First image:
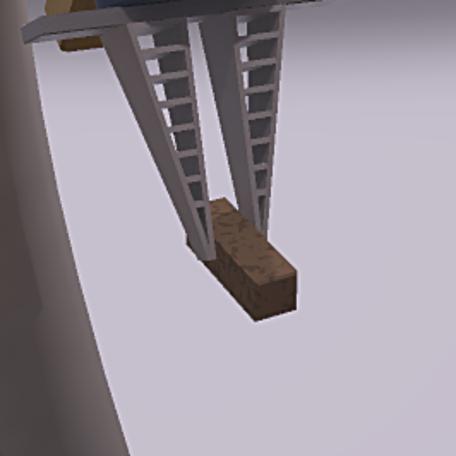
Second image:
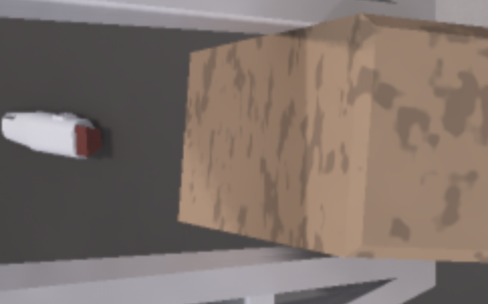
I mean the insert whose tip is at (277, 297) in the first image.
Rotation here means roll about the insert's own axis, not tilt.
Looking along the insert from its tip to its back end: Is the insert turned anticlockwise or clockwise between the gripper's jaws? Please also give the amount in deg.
4° anticlockwise
